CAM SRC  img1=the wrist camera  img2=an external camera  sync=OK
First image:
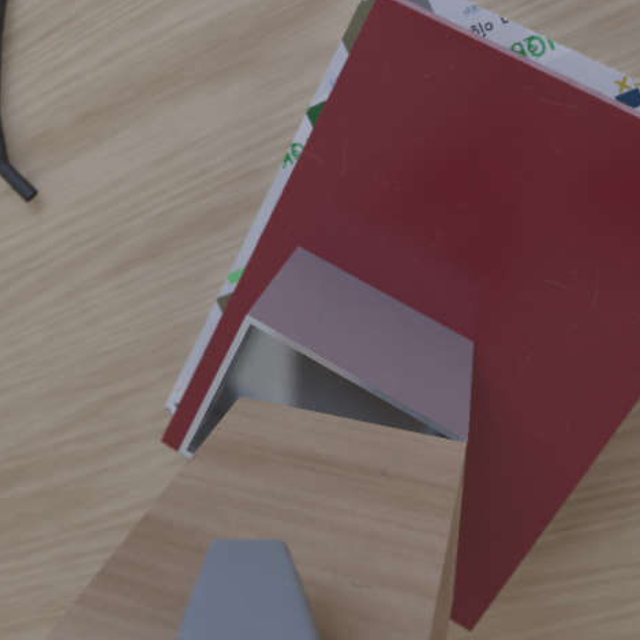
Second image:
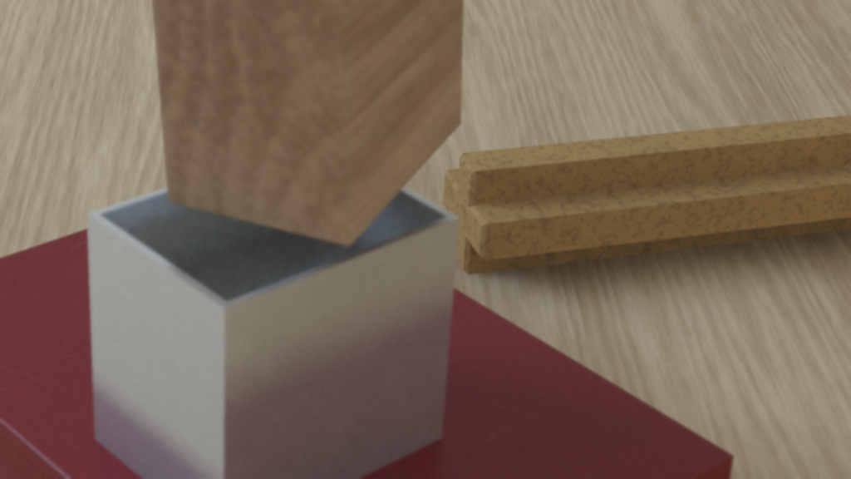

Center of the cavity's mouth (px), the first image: (314, 446)
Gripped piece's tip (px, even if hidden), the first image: (344, 493)
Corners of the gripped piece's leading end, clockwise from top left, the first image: (243, 398), (463, 443), (450, 594), (239, 537)
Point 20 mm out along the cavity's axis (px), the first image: (286, 516)
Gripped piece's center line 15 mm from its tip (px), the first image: (320, 548)
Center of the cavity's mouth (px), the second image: (275, 215)
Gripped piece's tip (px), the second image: (320, 163)
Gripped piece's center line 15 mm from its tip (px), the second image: (317, 70)
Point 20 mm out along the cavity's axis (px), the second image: (278, 88)
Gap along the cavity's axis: 6 mm
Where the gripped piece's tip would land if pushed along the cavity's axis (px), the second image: (318, 202)
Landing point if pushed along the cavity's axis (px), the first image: (350, 472)

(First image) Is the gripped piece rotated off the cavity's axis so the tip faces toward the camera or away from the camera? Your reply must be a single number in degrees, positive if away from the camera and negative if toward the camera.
0.8

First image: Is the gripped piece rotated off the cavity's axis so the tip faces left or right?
Right

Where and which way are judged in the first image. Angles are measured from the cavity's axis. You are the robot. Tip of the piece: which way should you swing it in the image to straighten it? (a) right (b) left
b

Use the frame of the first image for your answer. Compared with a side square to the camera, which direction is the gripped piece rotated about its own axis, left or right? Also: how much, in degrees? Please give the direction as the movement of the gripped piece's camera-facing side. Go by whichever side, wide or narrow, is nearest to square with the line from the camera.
17.2° left

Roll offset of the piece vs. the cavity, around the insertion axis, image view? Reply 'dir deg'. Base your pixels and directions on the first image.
ccw 23.6

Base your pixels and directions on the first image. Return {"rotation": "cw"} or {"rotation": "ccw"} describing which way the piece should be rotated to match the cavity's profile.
{"rotation": "cw"}

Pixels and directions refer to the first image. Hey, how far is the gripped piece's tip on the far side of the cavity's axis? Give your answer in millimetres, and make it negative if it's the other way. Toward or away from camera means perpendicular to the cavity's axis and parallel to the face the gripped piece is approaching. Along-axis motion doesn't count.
2

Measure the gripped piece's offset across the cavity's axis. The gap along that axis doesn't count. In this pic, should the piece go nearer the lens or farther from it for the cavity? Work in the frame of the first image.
Nearer

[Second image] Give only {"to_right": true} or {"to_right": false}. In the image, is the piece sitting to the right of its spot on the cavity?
{"to_right": true}

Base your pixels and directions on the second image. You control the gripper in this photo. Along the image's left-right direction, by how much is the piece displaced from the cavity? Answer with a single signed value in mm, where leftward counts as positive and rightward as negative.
-6 mm
